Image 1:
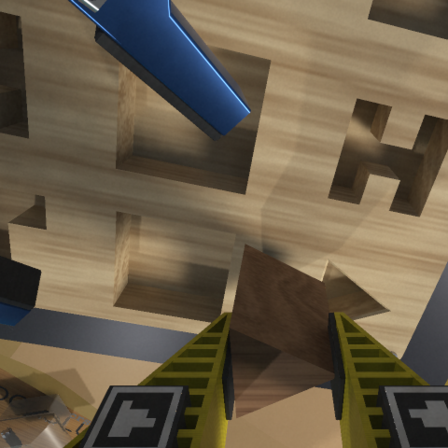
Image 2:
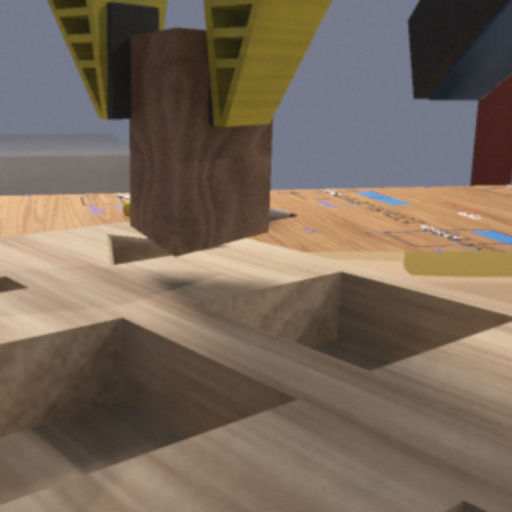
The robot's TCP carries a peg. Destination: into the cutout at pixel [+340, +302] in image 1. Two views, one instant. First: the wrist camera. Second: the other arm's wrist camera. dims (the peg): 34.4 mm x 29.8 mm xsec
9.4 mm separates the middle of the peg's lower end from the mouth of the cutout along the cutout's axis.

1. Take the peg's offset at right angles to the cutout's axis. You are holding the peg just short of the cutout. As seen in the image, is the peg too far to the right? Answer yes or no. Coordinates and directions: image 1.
No
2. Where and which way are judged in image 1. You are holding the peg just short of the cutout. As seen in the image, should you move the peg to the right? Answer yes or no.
Yes
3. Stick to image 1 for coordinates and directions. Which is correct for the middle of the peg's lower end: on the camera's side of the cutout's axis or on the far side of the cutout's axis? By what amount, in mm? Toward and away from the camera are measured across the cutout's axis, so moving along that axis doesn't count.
19.7 mm to the camera's side
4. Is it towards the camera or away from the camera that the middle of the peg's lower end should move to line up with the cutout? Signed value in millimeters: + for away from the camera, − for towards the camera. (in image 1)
19.7
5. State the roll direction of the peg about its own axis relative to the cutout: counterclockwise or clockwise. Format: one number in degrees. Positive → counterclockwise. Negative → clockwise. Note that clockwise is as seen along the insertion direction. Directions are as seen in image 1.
13
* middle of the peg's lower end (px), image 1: [272, 283]
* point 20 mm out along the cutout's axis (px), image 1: [348, 334]
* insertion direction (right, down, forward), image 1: [-0.01, -0.44, 0.90]
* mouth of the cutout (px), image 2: [149, 247]
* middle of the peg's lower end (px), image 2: [191, 237]
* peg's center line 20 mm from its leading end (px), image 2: [192, 150]
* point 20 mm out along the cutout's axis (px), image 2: [149, 175]
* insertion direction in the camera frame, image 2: [-0.01, 0.97, 0.23]
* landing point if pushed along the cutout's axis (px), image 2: [191, 276]
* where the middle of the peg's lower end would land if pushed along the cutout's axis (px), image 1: [273, 269]
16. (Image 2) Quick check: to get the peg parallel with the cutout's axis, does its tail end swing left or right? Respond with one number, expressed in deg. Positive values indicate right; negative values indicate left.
0
